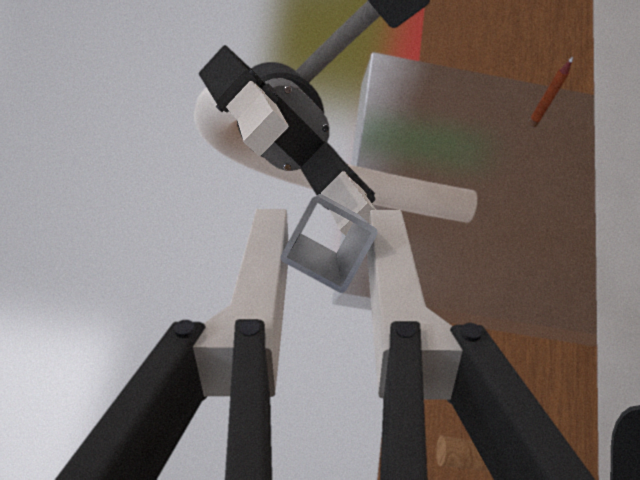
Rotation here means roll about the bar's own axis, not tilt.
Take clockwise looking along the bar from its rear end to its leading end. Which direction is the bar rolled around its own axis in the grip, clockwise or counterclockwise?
clockwise
